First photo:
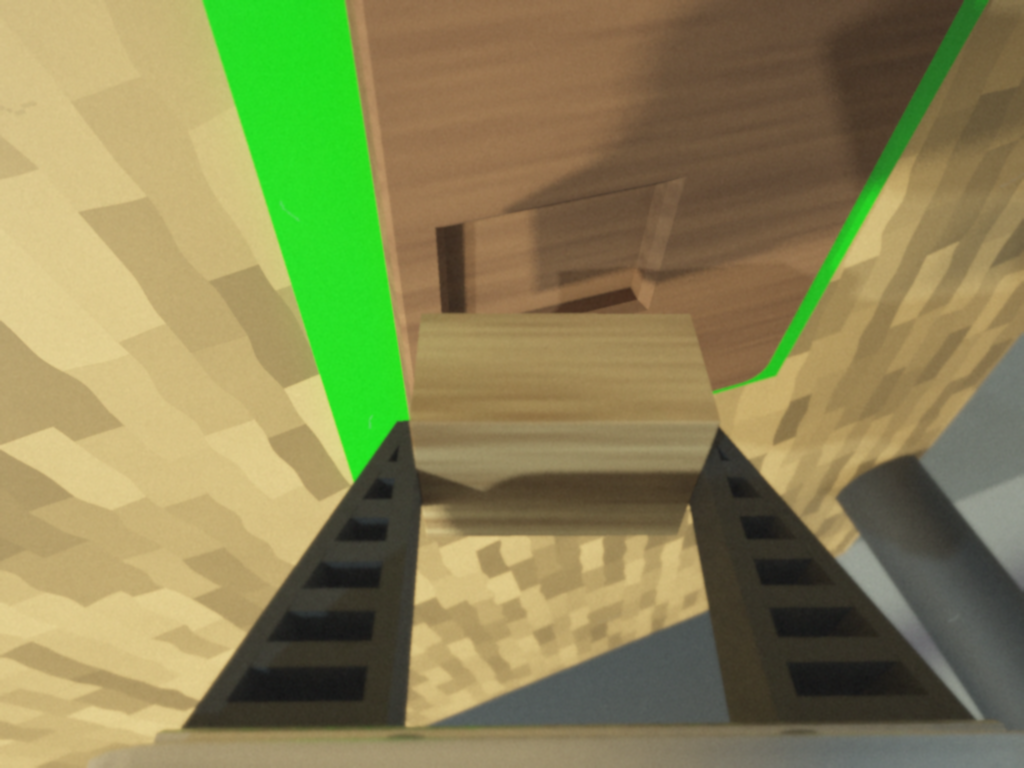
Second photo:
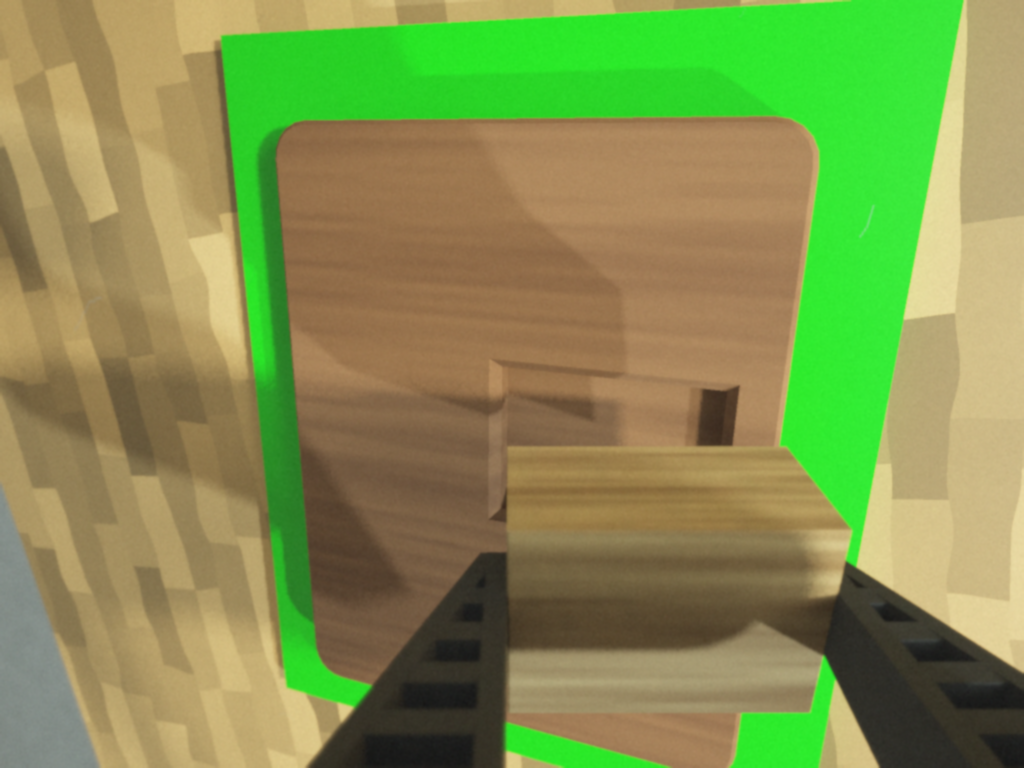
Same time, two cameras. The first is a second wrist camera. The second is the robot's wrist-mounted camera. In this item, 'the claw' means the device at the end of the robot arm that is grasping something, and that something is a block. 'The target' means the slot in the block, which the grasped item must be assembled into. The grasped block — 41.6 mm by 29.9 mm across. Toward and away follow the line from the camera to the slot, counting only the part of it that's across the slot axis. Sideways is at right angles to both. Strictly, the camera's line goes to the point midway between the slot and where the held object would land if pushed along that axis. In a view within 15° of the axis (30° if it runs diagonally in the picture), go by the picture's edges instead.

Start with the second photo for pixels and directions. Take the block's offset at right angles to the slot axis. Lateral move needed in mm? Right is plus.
-11 mm
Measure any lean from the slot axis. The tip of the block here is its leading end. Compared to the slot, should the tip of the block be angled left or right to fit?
Right.
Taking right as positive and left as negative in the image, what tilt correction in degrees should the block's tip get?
20°
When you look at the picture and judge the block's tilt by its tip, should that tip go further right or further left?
The tip should go further right.
